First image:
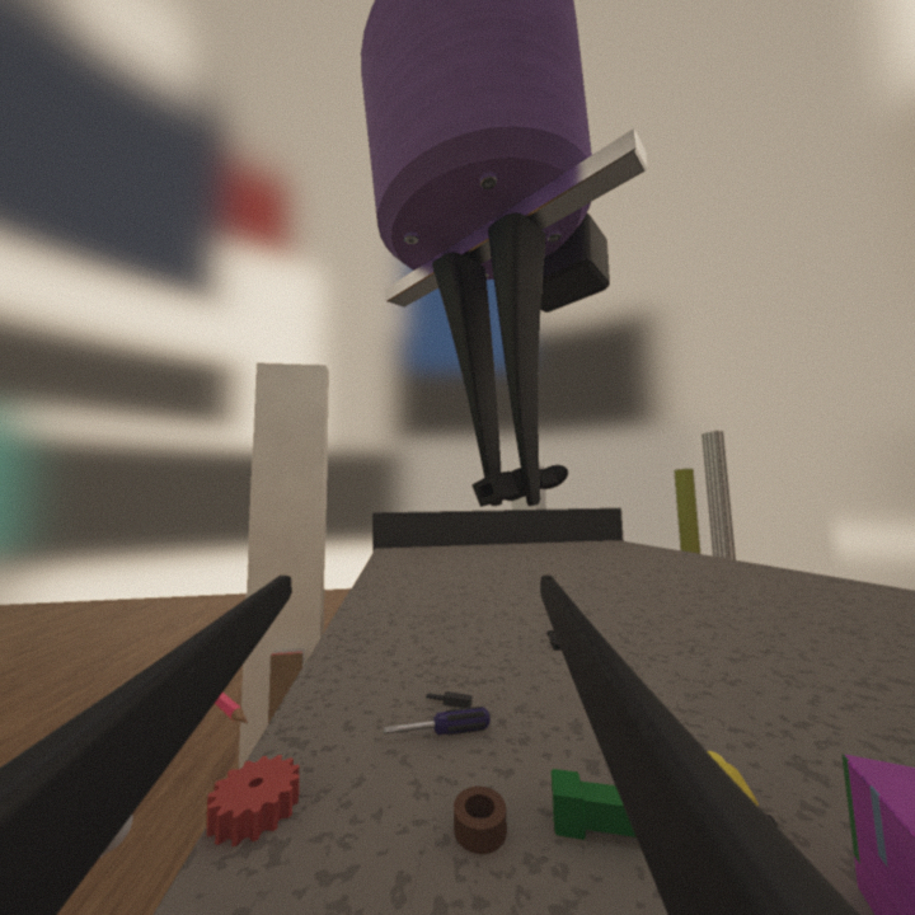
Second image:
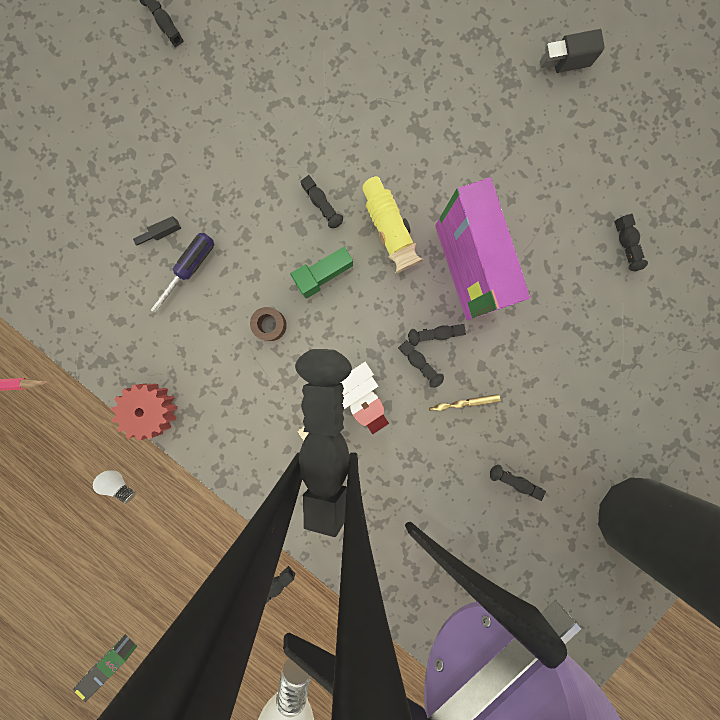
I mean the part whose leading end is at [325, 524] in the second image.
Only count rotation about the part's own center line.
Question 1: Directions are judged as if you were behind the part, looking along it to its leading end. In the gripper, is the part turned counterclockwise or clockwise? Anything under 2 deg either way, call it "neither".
clockwise
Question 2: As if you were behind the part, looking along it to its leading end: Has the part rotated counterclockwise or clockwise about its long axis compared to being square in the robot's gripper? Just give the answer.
clockwise
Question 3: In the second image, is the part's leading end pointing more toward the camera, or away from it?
away
